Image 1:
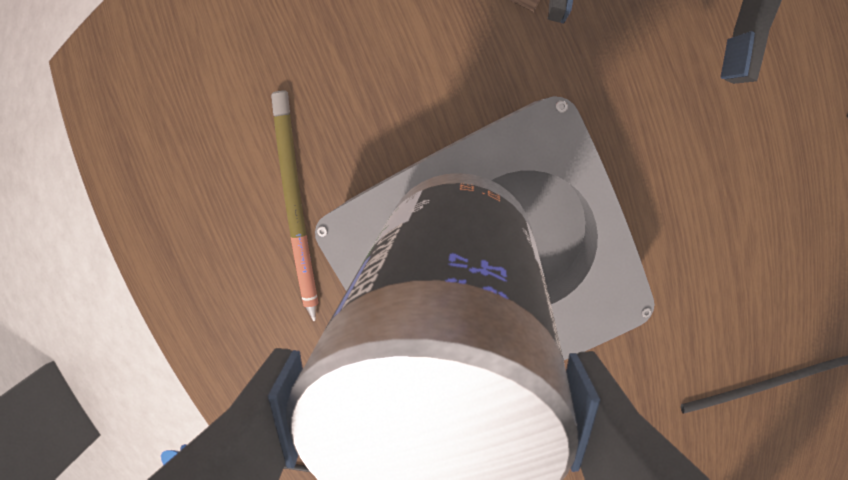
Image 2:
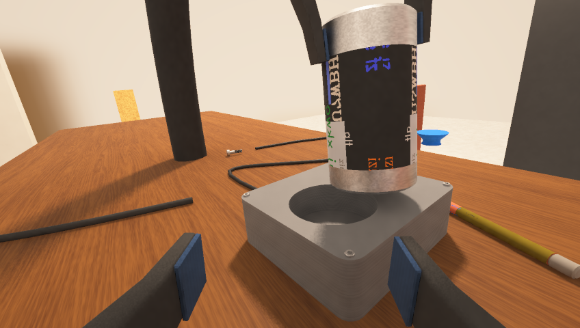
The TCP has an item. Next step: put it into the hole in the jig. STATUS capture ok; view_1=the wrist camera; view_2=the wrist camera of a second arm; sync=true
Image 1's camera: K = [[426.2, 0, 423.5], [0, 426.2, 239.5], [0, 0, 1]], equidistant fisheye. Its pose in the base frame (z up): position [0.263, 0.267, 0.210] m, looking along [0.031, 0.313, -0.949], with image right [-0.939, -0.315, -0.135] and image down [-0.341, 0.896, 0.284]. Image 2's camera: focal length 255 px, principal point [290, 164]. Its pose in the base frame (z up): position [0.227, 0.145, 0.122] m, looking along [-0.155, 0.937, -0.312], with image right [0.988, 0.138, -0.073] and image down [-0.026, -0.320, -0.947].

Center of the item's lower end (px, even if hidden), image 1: [459, 242]
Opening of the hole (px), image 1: [527, 243]
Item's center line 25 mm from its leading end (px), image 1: [455, 272]
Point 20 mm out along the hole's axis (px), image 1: [532, 258]
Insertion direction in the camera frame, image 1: [0.13, -0.28, 0.95]
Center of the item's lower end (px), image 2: [371, 181]
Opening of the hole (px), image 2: [332, 201]
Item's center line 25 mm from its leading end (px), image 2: [370, 146]
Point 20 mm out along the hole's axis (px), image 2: [331, 174]
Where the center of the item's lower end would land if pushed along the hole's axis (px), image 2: [370, 197]
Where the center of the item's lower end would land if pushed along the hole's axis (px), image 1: [460, 234]
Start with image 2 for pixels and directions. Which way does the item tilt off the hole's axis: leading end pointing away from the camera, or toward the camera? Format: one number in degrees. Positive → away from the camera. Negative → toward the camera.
-6
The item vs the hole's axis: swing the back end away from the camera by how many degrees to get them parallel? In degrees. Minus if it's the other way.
-6
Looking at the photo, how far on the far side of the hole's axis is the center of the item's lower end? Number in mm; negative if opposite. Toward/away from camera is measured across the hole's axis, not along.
8.8
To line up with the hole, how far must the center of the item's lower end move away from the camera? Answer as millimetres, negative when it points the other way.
-8.8
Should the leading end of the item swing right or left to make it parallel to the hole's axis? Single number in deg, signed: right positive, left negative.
-3
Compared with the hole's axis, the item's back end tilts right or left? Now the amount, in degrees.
Left, 3°
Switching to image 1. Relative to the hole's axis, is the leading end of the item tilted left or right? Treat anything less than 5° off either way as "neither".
neither
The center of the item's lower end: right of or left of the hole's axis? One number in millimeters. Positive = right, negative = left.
-27.5
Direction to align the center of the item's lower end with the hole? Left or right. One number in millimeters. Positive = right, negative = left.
27.5
